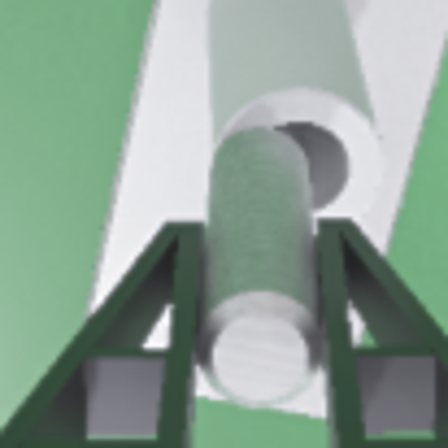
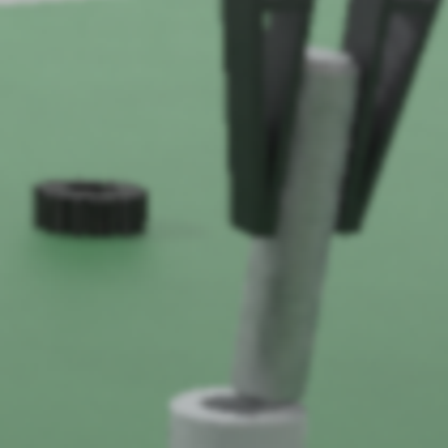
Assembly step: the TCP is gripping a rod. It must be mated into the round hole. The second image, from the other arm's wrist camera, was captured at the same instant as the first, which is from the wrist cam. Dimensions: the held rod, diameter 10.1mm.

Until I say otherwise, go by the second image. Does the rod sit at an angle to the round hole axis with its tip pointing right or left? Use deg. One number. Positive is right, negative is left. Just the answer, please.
-6
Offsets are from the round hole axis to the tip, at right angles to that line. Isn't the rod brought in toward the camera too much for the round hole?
No
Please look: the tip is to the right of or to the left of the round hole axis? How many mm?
Right, 3 mm
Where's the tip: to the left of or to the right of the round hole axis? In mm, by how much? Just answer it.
Right, 3 mm
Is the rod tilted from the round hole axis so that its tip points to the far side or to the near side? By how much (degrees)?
Far side, 4°
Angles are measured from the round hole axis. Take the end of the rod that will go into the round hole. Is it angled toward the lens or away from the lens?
Away from the lens
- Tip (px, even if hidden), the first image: (259, 169)
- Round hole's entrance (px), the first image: (298, 168)
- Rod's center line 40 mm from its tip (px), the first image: (260, 330)
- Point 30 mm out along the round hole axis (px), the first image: (319, 315)
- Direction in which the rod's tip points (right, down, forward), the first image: [-0.02, -0.28, 0.96]
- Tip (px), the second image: (266, 397)
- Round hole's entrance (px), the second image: (239, 404)
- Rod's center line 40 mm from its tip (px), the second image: (314, 95)
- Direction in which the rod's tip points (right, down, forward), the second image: [-0.14, 0.93, 0.35]
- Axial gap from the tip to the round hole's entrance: 1 mm
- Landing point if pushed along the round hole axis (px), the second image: (265, 401)
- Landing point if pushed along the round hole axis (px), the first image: (258, 167)
